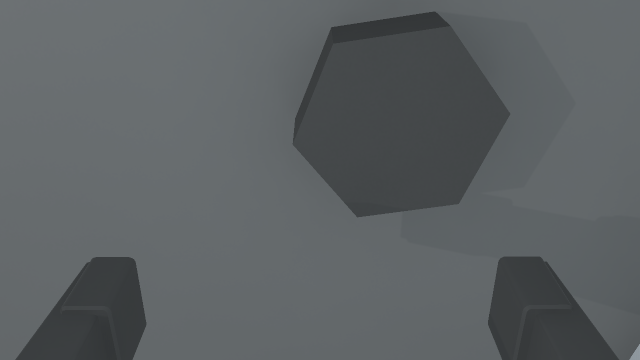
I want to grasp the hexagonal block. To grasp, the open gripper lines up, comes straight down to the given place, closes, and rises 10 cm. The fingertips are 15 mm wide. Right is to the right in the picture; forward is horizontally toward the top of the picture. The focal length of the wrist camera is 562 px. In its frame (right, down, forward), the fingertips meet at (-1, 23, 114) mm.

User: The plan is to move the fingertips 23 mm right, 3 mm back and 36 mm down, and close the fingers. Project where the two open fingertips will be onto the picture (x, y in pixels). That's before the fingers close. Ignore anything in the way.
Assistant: (268, 216) and (539, 216)

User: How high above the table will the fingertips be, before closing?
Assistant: 24 mm

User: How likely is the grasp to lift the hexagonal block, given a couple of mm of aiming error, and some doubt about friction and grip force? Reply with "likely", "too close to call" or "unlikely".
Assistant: unlikely
